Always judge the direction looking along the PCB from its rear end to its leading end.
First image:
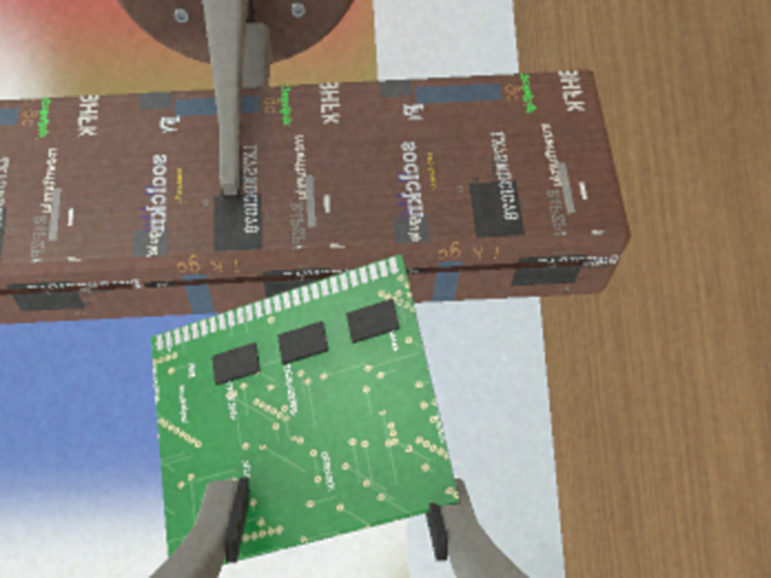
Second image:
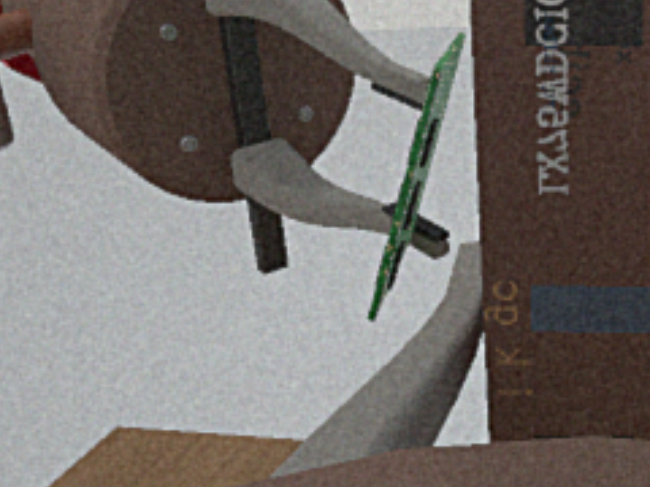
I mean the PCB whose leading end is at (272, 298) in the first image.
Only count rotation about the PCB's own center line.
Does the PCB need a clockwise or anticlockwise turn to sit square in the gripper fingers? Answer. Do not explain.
clockwise
